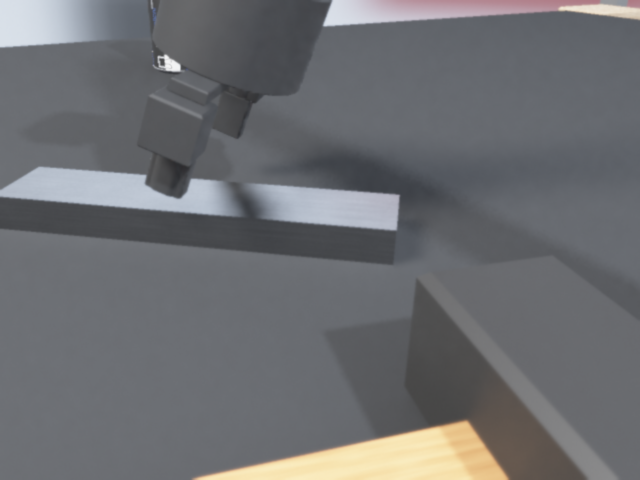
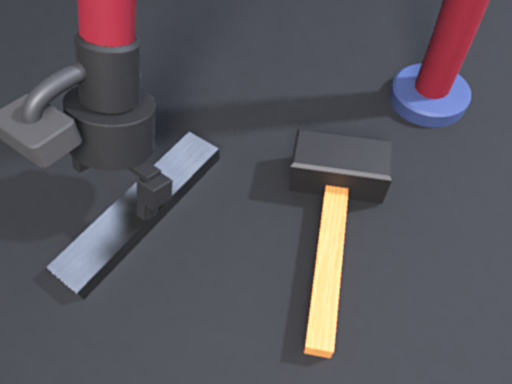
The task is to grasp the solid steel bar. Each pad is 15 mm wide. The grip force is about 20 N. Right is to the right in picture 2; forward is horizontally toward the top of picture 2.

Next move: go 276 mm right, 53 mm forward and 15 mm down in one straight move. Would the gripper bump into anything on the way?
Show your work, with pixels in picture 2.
Path of the gripper's tip: (114, 189) to (383, 152)
Height above the table: 30 mm to 16 mm
After 129 mm, a finger hits the mallet at (290, 166).
Answer: Yes.
